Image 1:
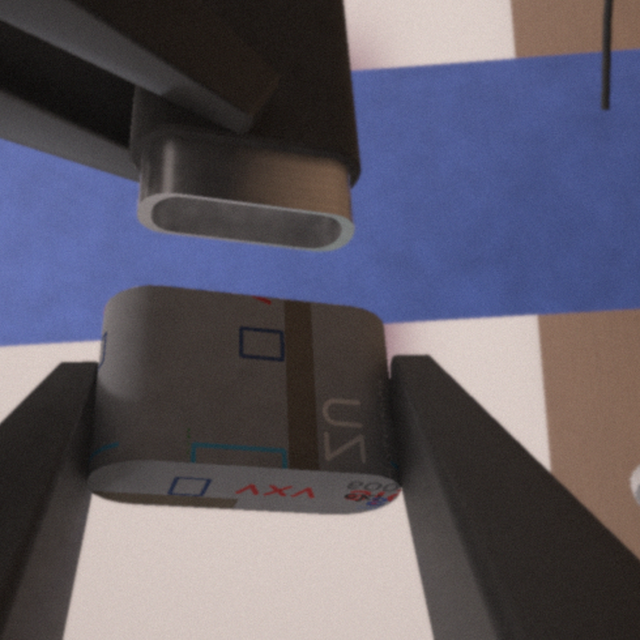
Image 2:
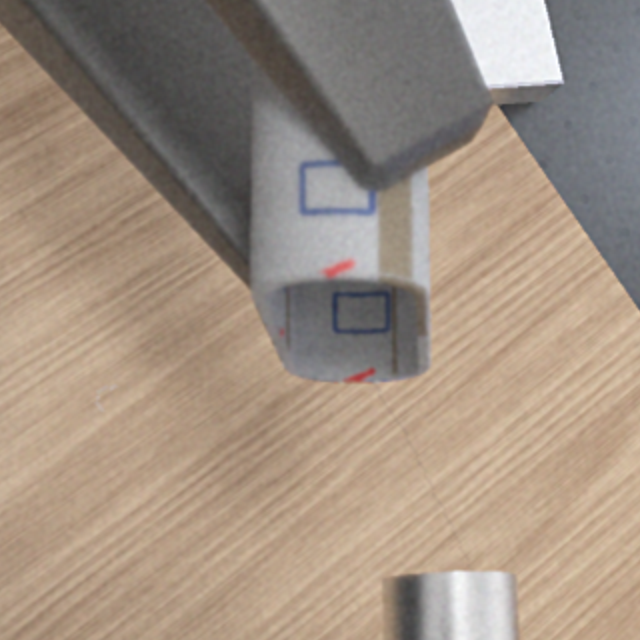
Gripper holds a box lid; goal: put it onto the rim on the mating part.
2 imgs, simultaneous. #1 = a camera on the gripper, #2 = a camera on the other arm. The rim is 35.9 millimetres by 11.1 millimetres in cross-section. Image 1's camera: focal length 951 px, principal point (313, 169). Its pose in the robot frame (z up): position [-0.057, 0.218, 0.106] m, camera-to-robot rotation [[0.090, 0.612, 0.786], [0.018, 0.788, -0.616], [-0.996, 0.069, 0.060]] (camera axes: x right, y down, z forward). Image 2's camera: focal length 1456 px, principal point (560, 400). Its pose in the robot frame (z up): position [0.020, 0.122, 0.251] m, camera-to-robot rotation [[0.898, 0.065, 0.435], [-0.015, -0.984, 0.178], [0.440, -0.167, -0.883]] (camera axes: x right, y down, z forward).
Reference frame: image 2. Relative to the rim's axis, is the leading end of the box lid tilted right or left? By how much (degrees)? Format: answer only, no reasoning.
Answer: 0°

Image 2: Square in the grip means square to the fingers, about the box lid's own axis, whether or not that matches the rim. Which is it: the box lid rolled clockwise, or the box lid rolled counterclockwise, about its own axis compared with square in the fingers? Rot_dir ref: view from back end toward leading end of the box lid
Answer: Clockwise
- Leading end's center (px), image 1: (247, 321)
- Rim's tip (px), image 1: (248, 223)
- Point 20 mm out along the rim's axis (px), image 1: (248, 332)
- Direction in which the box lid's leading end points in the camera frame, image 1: [-0.05, -0.78, 0.62]
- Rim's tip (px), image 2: (449, 590)
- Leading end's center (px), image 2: (350, 337)
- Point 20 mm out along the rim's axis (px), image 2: (444, 375)
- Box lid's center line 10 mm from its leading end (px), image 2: (349, 234)
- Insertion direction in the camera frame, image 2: [0.04, 0.98, -0.20]
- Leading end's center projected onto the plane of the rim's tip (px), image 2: (351, 591)
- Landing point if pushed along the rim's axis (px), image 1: (246, 190)
